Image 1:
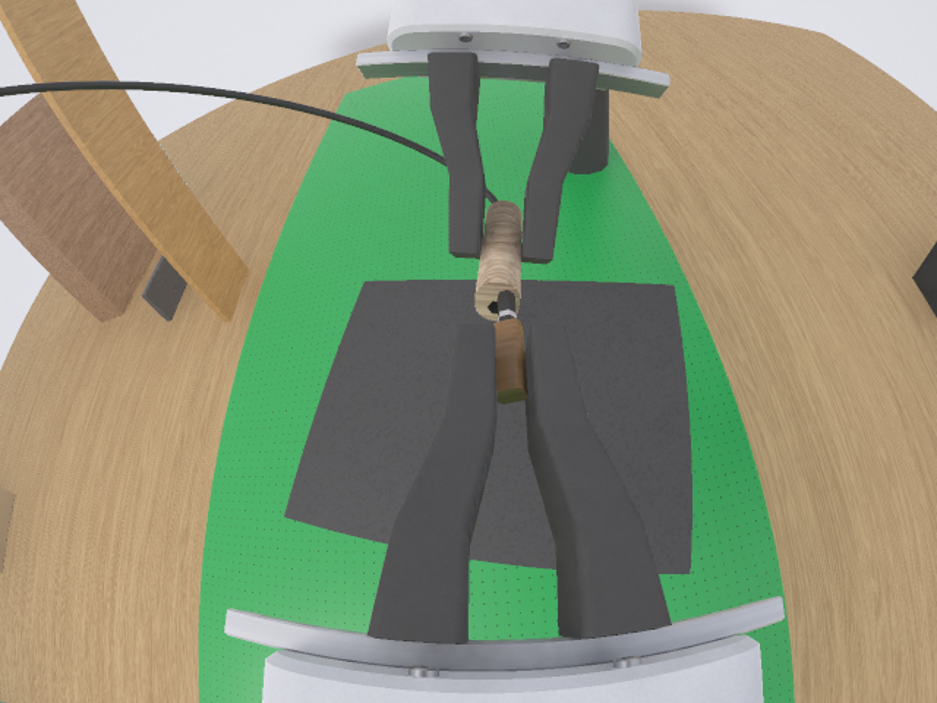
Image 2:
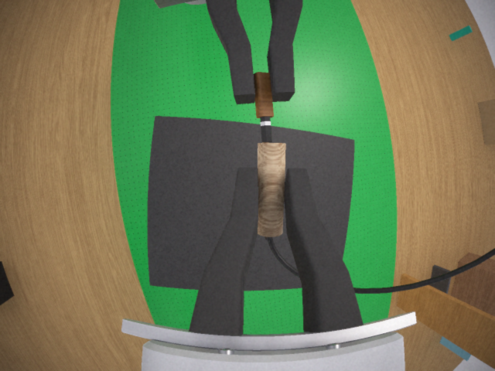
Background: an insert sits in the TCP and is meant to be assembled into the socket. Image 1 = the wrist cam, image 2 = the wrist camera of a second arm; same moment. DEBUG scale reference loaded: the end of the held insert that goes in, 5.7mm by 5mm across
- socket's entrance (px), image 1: (497, 307)
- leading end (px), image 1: (505, 295)
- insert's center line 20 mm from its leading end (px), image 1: (508, 347)
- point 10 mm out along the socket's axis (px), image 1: (495, 331)
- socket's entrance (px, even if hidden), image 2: (270, 143)
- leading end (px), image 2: (267, 142)
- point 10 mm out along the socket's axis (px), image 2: (271, 124)
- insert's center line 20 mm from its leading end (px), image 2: (263, 103)
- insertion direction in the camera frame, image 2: [-0.01, 0.99, 0.16]
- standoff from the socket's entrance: 0.4 mm
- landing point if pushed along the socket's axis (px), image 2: (267, 143)
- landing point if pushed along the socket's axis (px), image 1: (506, 295)
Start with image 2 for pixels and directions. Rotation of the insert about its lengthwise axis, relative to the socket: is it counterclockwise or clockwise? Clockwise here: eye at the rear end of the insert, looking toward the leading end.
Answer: counterclockwise
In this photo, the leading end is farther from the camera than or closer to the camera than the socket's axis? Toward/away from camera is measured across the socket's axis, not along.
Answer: closer
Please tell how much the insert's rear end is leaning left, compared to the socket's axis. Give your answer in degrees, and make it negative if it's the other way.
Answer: 4.9
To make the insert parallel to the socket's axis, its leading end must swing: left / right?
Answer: left
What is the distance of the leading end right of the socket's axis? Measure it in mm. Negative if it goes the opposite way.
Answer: -2.0
